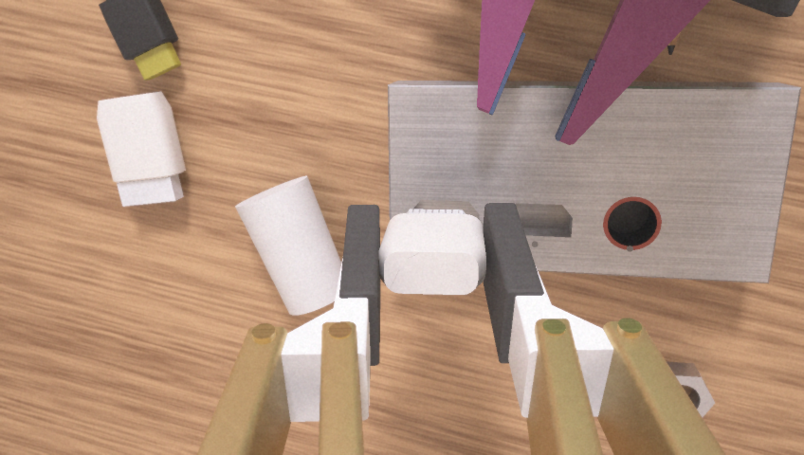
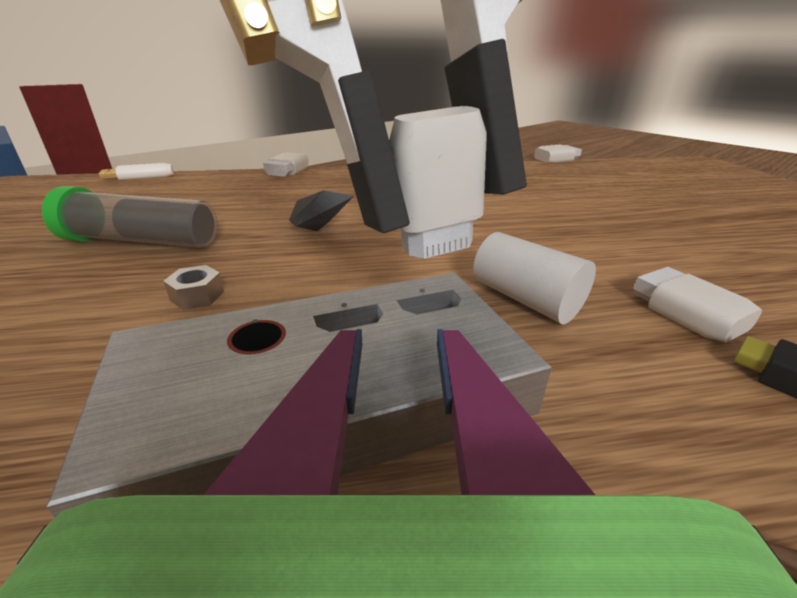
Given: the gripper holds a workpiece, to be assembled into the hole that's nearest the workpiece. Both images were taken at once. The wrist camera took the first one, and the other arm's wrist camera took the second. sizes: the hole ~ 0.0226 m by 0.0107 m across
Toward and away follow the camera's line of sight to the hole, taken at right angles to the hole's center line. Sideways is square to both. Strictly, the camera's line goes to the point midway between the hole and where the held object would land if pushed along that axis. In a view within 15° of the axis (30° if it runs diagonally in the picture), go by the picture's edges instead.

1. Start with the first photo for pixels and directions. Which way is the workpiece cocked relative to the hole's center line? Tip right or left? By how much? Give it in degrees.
left, 5°

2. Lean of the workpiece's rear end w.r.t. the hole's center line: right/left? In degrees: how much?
right, 5°

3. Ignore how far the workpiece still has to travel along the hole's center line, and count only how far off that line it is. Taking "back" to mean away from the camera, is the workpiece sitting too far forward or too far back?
too far forward

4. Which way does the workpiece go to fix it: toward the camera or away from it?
Away from the camera, 3.3 mm.
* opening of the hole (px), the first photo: x=444, y=216
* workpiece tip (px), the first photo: x=435, y=225
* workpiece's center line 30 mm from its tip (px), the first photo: x=432, y=260
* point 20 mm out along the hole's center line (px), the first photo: x=437, y=234
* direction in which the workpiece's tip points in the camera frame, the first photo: [0.08, -0.29, 0.95]
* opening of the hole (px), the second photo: x=431, y=302
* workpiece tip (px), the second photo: x=440, y=247
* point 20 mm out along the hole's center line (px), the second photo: x=434, y=250
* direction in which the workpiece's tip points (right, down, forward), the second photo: [0.08, 0.83, 0.55]
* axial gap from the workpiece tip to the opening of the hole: 22.9 mm
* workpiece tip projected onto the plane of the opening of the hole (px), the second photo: x=435, y=307
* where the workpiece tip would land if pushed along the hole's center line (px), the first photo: x=444, y=205

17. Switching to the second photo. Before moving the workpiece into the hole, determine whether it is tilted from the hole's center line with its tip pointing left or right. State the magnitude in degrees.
right, 5°

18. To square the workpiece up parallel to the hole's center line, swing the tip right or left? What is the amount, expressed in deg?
left, 5°
